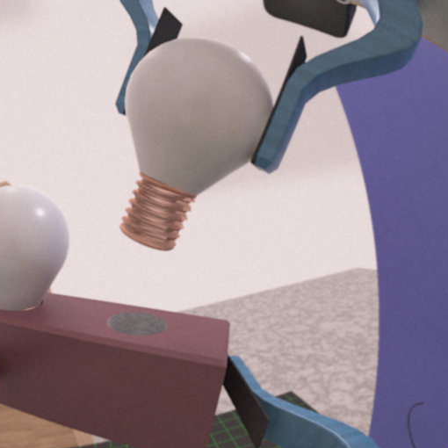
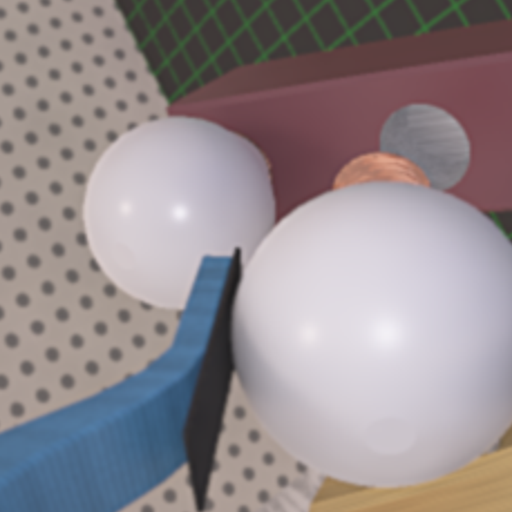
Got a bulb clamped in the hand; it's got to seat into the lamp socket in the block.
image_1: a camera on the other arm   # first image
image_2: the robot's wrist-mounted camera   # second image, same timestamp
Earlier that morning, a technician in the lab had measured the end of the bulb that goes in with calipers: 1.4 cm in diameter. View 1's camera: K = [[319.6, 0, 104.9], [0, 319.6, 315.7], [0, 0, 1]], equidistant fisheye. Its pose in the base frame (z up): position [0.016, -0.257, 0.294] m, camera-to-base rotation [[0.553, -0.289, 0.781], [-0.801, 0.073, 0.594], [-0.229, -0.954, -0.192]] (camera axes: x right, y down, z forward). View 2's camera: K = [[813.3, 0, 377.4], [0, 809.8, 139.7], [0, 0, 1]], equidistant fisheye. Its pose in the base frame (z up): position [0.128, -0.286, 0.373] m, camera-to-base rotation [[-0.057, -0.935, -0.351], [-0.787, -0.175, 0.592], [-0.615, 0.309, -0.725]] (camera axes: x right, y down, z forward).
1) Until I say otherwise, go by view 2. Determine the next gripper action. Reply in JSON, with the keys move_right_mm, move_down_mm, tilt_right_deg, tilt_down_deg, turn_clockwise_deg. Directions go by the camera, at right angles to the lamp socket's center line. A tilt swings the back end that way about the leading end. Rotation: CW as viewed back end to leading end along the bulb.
{"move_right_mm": -0.5, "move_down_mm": 1.1, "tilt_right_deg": -21, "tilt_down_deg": 0, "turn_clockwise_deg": 0}
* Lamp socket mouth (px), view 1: [137, 322]
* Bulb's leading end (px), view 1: [146, 237]
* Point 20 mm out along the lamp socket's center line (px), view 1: [141, 241]
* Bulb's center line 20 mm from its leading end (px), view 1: [179, 156]
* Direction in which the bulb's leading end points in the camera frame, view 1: [-0.31, 0.79, 0.53]
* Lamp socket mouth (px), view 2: [424, 149]
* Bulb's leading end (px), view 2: [381, 197]
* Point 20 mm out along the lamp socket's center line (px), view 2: [380, 201]
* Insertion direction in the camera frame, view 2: [0.35, -0.35, 0.87]
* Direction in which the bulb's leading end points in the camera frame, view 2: [-0.01, -0.37, 0.93]
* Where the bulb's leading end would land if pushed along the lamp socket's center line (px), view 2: [427, 143]
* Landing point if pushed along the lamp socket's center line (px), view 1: [141, 322]
